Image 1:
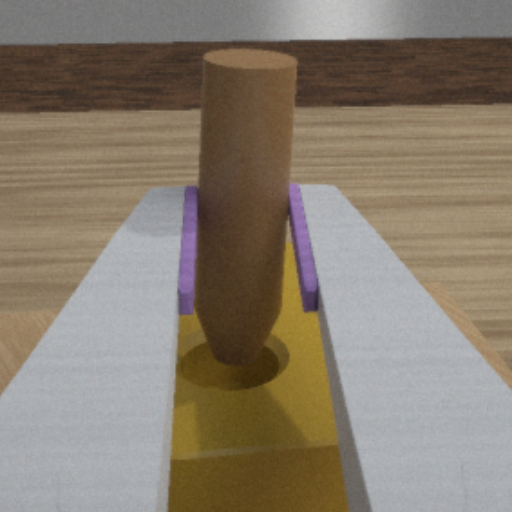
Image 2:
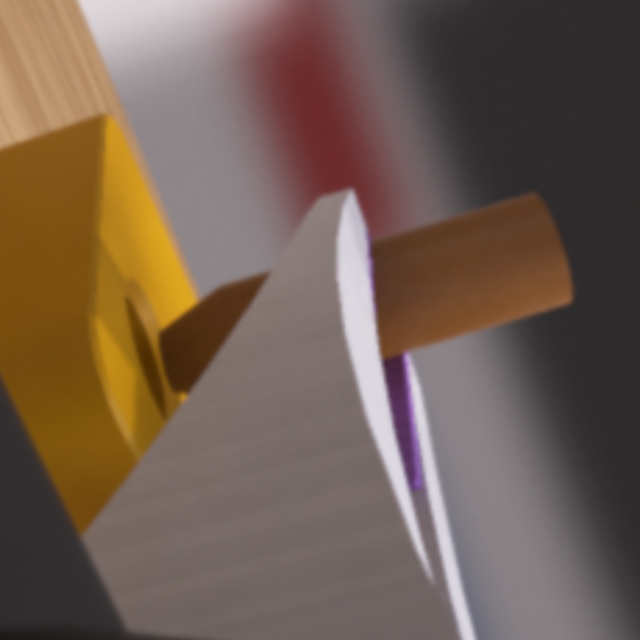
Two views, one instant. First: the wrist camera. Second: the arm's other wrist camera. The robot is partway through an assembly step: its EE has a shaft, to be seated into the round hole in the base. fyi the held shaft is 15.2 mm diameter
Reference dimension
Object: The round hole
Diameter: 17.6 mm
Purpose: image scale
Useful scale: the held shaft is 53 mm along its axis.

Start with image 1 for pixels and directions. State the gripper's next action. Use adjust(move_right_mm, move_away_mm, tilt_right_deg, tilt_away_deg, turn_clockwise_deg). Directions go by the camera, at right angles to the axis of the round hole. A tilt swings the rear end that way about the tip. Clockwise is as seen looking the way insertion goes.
adjust(-0.9, 1.5, -3, 1, 0)
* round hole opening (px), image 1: (229, 355)
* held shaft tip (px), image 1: (235, 352)
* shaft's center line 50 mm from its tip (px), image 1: (249, 73)
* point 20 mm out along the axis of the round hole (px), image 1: (228, 249)
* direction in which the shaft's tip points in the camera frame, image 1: [-0.05, 0.98, 0.20]
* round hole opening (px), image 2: (154, 354)
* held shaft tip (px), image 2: (167, 362)
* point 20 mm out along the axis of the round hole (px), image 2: (299, 301)
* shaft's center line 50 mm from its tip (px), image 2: (532, 253)
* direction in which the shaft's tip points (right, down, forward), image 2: [-0.96, 0.27, -0.07]
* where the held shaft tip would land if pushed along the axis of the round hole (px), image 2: (157, 365)
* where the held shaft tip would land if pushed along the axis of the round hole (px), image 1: (235, 360)
